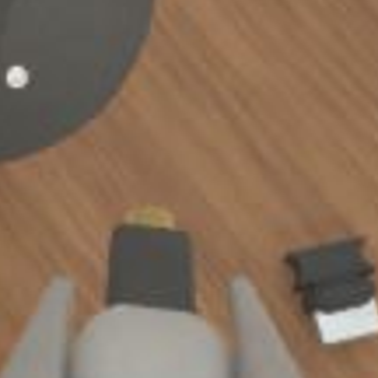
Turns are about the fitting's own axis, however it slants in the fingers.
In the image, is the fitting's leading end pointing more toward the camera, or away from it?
away
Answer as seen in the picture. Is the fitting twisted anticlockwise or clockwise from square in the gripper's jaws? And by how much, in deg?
8° clockwise
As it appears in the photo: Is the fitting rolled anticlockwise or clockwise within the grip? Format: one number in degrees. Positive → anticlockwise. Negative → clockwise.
-8
